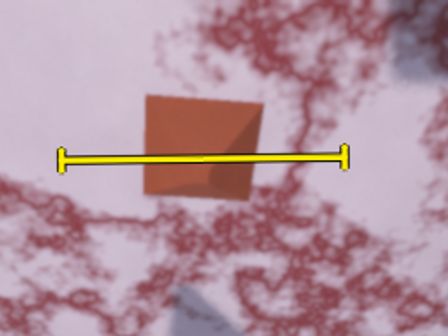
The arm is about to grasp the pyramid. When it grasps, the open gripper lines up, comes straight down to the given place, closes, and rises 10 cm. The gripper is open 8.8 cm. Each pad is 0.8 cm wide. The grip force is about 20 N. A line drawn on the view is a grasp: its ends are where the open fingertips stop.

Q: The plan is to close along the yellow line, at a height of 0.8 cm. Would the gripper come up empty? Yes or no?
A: Yes
